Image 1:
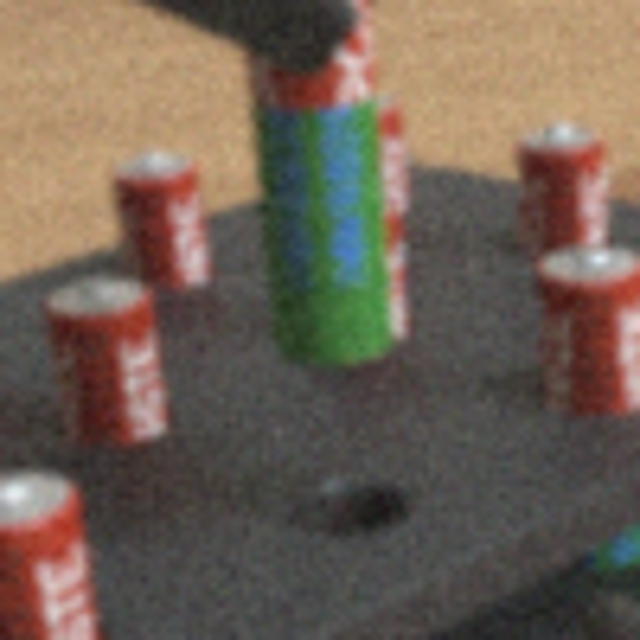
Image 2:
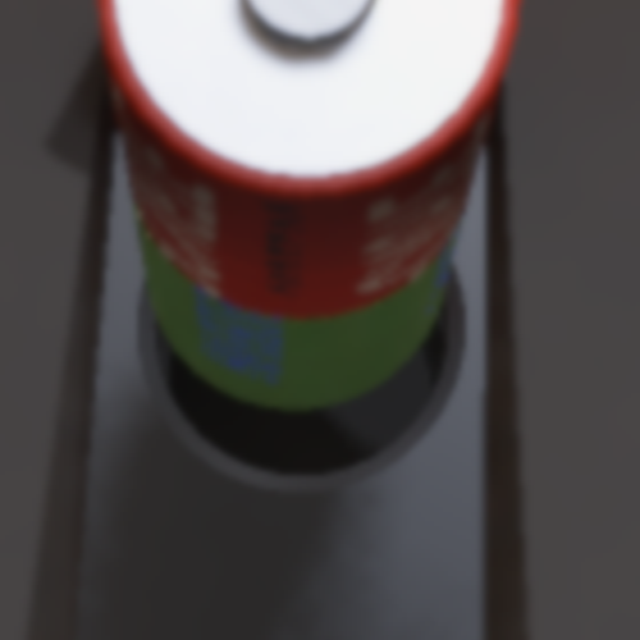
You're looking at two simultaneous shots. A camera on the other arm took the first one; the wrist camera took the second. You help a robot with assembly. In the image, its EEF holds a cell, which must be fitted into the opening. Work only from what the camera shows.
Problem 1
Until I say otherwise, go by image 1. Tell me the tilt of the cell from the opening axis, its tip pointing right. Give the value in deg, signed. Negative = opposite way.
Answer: 0
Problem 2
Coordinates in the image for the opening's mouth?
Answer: (346, 506)
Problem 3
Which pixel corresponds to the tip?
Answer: (334, 346)
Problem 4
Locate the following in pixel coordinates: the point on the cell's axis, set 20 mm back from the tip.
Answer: (314, 119)
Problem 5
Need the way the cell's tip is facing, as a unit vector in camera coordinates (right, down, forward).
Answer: [0.07, 0.89, 0.45]
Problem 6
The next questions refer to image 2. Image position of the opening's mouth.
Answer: (301, 325)
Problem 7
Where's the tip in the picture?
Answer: (296, 258)
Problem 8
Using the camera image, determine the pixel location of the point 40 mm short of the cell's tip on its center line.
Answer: (307, 17)
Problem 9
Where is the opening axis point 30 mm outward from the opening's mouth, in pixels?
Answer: (303, 191)
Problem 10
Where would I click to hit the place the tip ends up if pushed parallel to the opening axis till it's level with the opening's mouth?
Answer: (296, 320)
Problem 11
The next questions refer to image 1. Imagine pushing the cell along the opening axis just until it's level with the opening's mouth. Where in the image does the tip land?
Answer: (348, 505)
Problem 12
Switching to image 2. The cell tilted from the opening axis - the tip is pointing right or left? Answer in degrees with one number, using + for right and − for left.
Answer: 0
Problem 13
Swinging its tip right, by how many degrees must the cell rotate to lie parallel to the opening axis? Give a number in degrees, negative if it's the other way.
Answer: 0
